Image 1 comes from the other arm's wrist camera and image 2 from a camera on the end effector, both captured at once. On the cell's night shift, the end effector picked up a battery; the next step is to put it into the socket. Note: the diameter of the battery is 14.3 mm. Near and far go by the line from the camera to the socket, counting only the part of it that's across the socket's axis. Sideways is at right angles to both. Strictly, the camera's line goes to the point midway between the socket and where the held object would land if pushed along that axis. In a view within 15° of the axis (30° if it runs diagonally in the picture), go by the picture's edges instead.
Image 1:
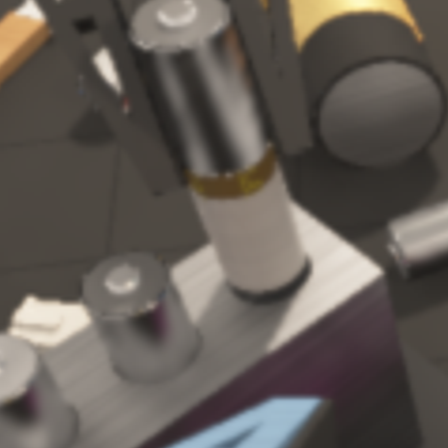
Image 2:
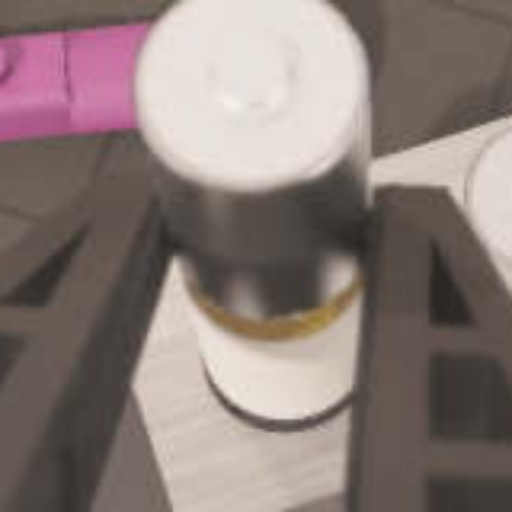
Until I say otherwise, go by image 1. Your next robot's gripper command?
It's lined up and straight, so slide it straight in.
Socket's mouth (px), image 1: (269, 272)
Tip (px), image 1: (264, 261)
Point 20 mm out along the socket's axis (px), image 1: (240, 187)
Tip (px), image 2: (286, 340)
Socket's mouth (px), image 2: (286, 350)
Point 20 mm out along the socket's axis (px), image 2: (273, 271)
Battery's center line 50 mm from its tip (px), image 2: (250, 79)
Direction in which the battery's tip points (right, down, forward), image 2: [-0.03, 0.36, 0.93]
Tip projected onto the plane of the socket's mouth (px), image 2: (288, 349)
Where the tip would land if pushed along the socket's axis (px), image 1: (268, 273)
